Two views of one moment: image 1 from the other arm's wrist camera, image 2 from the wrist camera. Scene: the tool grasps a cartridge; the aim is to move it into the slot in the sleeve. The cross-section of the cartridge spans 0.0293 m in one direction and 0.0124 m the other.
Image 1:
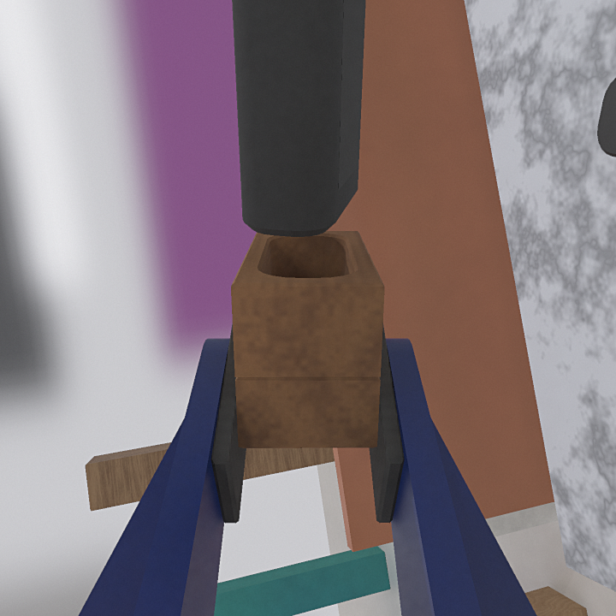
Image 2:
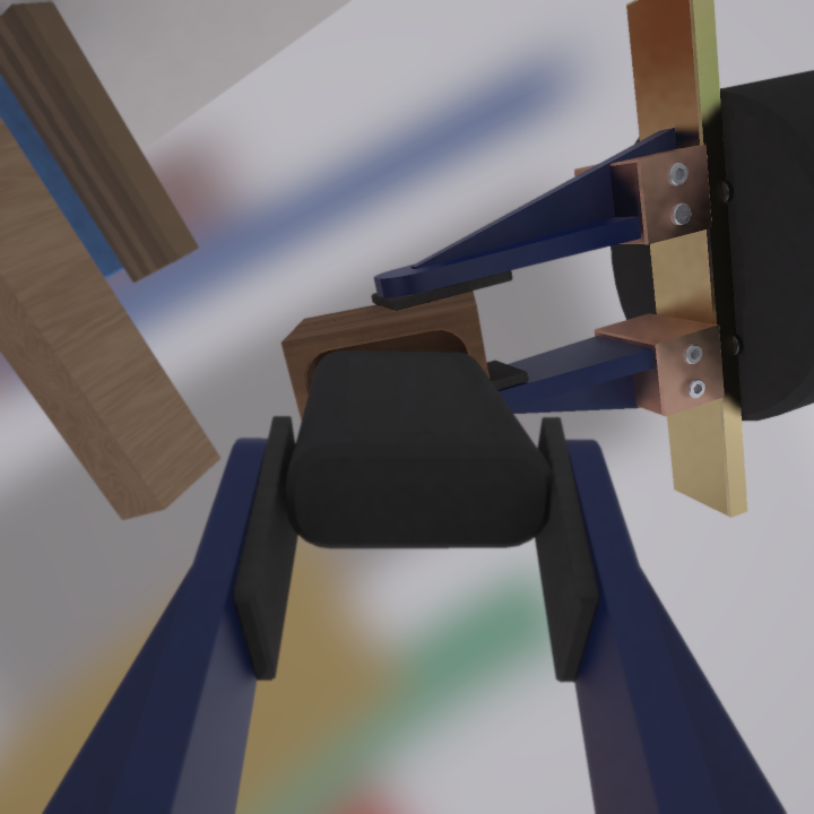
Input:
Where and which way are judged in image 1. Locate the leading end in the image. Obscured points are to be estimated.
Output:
(306, 209)
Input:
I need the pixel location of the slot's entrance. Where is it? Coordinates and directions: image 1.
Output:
(307, 251)
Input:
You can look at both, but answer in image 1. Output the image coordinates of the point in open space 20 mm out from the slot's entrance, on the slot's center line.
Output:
(307, 115)
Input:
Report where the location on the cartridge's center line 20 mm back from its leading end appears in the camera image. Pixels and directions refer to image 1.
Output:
(306, 60)
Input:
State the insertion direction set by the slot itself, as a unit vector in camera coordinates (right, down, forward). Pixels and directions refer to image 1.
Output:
[0.00, 0.95, 0.32]
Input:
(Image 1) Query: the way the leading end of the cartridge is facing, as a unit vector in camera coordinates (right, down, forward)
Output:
[-0.01, 0.91, 0.42]
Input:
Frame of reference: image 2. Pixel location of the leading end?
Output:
(399, 384)
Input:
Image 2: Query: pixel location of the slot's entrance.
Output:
(388, 375)
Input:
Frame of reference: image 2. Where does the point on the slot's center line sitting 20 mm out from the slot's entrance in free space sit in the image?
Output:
(379, 409)
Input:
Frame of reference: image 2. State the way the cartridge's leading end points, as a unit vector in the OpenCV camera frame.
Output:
[-0.07, -0.29, 0.96]
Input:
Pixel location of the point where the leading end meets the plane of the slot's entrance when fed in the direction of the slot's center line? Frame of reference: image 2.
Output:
(401, 374)
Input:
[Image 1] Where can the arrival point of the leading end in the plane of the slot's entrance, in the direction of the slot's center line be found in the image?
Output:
(306, 255)
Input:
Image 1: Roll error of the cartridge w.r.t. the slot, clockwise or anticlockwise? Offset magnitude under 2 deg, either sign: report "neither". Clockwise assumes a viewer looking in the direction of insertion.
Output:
clockwise
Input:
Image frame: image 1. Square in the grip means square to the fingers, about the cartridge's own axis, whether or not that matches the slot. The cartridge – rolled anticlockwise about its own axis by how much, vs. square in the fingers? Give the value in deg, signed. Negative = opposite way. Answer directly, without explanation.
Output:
-1.6
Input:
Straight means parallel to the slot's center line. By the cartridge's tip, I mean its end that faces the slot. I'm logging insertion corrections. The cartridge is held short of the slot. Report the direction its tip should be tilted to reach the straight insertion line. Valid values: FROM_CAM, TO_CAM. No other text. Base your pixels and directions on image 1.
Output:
TO_CAM
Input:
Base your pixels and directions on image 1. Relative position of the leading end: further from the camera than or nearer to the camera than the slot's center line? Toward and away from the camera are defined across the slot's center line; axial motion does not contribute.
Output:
nearer
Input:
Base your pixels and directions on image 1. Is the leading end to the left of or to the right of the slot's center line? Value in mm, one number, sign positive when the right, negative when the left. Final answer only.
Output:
-0.2
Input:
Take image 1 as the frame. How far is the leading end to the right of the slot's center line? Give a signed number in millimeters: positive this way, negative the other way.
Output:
-0.2
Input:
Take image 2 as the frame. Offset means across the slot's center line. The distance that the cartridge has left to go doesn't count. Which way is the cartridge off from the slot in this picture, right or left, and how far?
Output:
Right, 2.2 mm
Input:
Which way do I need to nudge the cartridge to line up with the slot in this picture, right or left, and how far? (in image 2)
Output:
Left, 2.2 mm
